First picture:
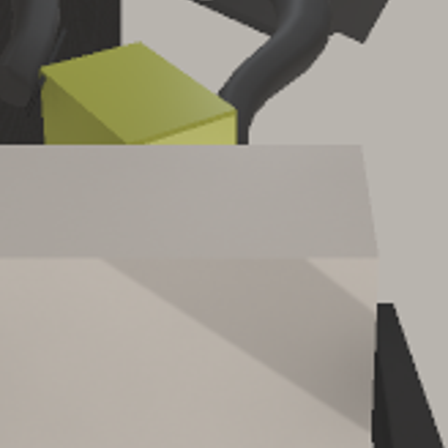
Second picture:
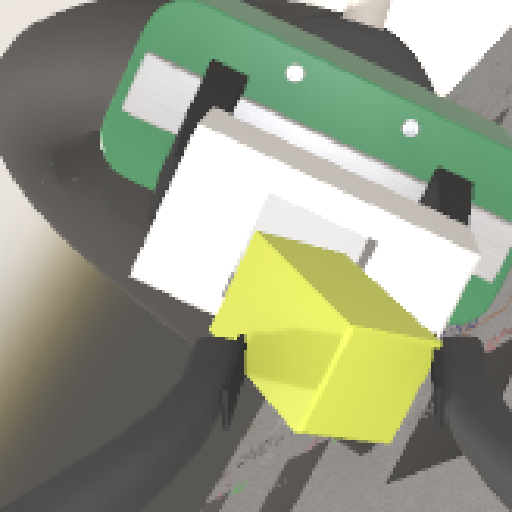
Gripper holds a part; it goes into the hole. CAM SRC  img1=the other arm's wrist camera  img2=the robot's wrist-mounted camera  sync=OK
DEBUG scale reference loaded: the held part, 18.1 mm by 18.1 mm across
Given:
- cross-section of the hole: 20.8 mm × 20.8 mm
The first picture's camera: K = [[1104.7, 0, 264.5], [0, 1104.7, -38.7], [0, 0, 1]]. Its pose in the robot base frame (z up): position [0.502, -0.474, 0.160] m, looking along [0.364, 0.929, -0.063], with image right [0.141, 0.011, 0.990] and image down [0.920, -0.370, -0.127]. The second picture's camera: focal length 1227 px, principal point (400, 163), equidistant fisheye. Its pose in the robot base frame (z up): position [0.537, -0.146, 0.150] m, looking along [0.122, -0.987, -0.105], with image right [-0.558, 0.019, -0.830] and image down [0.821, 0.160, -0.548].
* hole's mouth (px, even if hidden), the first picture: (156, 245)
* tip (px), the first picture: (186, 182)
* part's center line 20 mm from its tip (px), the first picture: (121, 127)
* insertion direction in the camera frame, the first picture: [0.00, 0.37, -0.93]
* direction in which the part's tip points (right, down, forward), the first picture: [0.57, 0.28, -0.77]
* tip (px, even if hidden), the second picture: (275, 289)
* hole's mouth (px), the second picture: (298, 269)
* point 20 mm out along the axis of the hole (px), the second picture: (292, 301)
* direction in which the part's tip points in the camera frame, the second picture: [-0.53, -0.40, 0.75]
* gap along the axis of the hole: 15.7 mm
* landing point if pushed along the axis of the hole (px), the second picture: (282, 265)
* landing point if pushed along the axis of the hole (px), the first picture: (178, 248)

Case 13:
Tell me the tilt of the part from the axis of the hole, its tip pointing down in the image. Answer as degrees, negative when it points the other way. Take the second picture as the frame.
-15

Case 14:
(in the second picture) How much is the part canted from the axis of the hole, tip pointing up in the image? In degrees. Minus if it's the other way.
15

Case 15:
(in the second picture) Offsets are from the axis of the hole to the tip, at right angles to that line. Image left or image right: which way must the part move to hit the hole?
Image right

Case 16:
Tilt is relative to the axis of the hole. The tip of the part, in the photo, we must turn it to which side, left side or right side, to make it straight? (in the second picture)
right

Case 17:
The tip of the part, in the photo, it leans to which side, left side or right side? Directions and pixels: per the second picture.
left

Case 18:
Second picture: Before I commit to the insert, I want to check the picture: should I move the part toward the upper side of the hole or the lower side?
Move it toward the lower side in the picture.

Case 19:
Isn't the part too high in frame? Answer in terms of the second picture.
Yes

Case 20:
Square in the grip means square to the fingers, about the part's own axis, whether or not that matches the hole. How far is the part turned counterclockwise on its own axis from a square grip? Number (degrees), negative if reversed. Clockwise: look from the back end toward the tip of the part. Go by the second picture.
-31

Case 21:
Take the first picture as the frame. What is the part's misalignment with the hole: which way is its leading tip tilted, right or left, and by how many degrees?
Right, 34 degrees
